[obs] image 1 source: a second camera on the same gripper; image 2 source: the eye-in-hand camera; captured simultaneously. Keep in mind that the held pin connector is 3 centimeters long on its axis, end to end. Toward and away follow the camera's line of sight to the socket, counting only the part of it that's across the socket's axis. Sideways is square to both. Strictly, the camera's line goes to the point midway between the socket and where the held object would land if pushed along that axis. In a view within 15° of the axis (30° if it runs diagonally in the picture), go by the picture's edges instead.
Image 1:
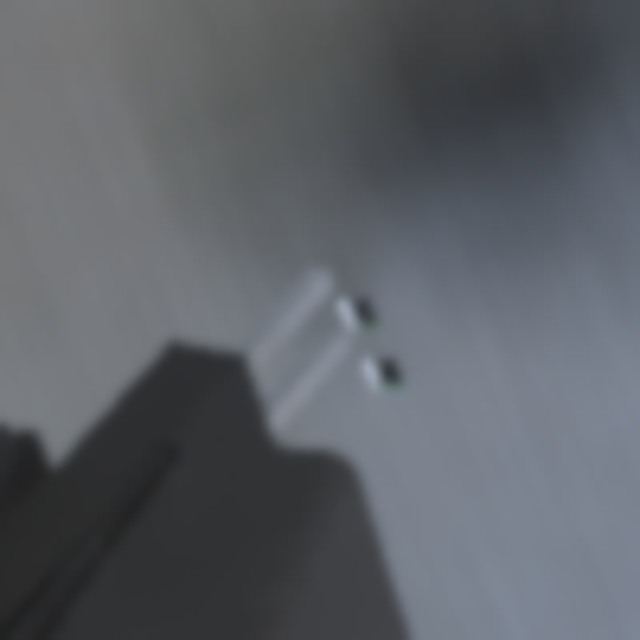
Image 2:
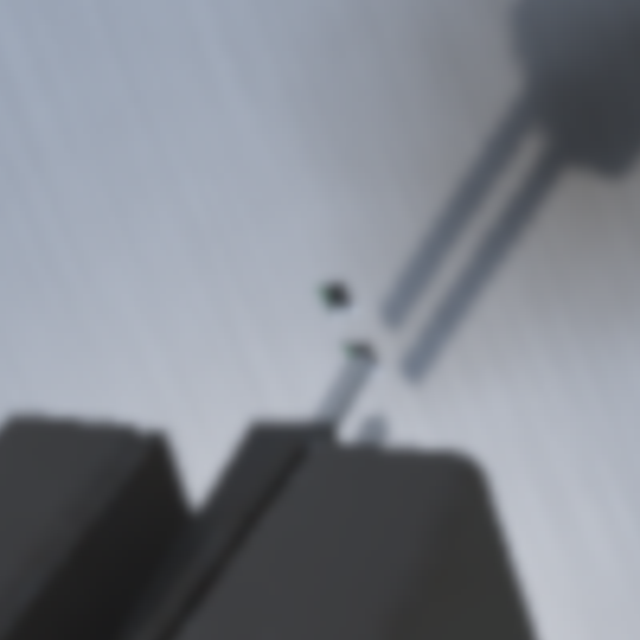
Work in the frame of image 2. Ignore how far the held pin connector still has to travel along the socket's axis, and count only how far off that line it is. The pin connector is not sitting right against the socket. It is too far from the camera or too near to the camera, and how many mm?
Too far from the camera, by 1 mm.
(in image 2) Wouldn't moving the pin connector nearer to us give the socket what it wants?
Yes
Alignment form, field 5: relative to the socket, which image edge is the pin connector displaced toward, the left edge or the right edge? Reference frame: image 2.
Right edge
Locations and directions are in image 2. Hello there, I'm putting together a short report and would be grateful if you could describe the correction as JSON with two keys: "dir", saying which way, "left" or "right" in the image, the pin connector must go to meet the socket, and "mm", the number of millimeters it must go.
{"dir": "left", "mm": 3}
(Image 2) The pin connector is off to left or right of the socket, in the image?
Right
